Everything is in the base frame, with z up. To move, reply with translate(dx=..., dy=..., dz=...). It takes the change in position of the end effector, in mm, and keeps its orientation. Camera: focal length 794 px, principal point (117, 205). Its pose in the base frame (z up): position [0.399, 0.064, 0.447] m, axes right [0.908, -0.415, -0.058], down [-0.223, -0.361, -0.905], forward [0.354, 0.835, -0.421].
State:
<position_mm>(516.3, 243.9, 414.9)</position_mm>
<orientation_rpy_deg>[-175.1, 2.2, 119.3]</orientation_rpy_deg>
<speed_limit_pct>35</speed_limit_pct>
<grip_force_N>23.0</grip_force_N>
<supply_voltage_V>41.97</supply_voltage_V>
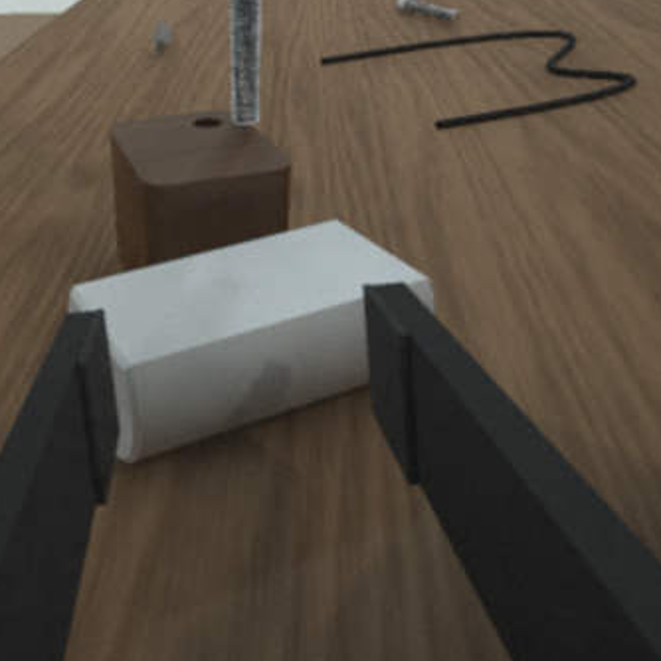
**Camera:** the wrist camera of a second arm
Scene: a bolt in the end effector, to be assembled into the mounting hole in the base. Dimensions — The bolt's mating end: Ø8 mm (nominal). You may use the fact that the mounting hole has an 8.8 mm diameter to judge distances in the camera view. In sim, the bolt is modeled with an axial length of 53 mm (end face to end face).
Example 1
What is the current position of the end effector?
(516.3, 243.9, 414.9)

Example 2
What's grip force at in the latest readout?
23.0 N
